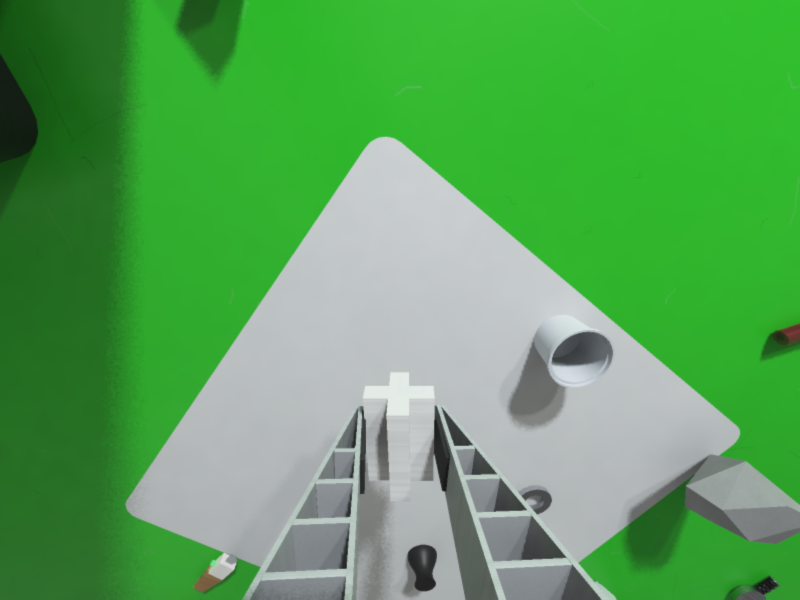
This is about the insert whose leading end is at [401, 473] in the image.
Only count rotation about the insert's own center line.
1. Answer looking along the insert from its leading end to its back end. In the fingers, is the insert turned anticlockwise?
yes
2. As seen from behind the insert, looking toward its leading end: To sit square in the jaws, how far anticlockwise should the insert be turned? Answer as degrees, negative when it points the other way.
6
